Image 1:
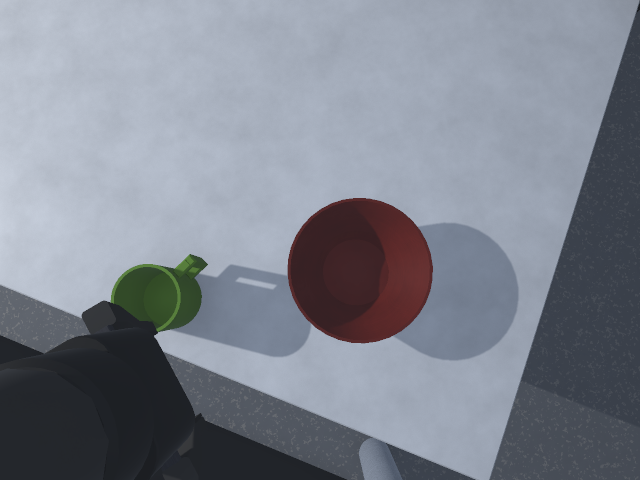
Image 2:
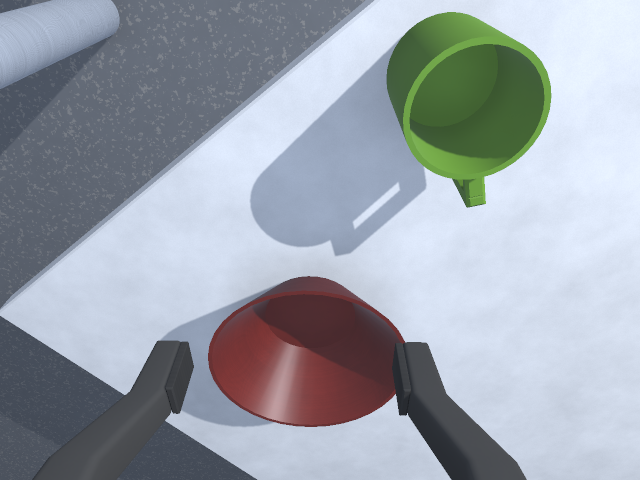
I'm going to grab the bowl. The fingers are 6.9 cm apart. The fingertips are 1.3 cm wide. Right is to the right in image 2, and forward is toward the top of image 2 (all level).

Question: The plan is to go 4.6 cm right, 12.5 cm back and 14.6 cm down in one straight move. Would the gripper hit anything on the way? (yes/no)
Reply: no
